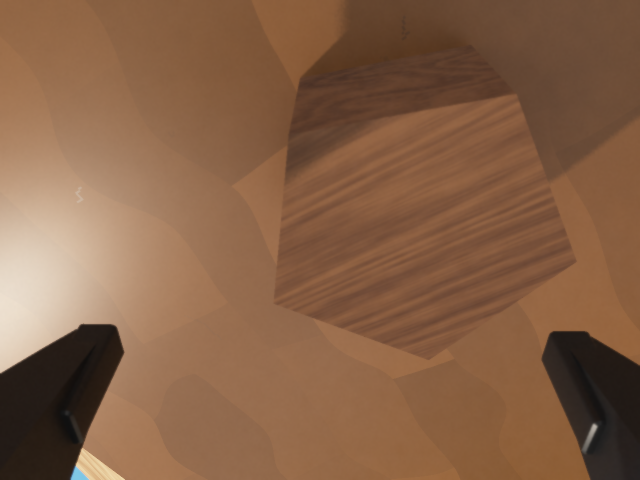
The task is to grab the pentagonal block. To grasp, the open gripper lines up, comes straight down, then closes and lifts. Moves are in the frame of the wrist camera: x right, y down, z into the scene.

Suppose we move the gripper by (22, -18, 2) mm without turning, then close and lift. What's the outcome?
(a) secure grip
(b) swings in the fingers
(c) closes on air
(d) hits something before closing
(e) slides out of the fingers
c

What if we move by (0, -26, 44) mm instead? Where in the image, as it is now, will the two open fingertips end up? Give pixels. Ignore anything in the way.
(175, 228) and (482, 231)

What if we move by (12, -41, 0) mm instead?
(173, 160) and (597, 163)
